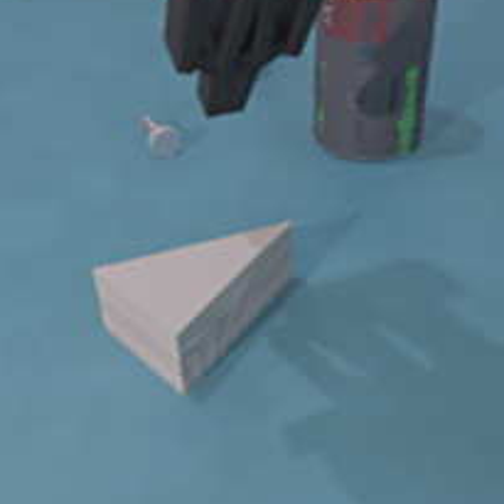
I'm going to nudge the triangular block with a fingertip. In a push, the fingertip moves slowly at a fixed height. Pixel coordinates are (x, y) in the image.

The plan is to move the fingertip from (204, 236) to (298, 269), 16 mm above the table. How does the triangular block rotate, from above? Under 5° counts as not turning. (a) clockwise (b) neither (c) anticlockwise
a
